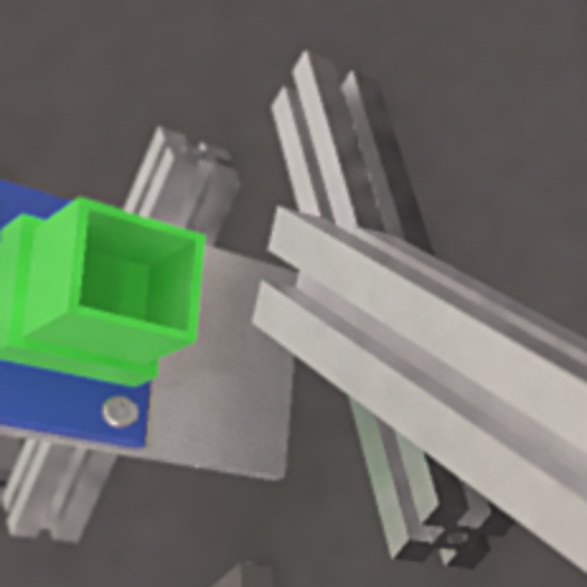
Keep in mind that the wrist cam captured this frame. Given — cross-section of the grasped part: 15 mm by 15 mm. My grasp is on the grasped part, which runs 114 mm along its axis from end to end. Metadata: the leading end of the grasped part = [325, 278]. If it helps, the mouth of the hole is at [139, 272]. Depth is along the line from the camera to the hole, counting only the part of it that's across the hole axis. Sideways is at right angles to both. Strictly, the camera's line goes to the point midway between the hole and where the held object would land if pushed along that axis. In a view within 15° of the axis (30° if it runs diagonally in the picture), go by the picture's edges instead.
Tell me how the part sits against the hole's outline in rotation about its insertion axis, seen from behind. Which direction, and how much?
Counterclockwise, 4.3 degrees
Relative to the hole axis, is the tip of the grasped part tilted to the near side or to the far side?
Far side
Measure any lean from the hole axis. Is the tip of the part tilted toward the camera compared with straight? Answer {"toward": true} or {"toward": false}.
{"toward": false}
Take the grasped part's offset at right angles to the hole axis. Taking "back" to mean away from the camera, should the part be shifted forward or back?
back
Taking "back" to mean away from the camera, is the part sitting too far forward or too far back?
too far forward
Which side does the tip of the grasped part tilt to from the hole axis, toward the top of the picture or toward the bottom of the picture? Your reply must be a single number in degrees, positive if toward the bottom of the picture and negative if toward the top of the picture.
-20.8
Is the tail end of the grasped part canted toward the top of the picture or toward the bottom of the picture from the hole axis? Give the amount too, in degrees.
Down, 20.8 deg
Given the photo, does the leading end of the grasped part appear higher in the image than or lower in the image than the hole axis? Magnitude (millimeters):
Lower, 11.9 mm
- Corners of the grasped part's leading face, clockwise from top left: [278, 205], [394, 236], [367, 344], [252, 322]
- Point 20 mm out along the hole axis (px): [190, 243]
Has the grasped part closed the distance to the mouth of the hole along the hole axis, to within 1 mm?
No
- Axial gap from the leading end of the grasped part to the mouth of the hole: 73.6 mm
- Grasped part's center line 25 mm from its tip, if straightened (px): [430, 230]
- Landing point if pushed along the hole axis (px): [104, 377]
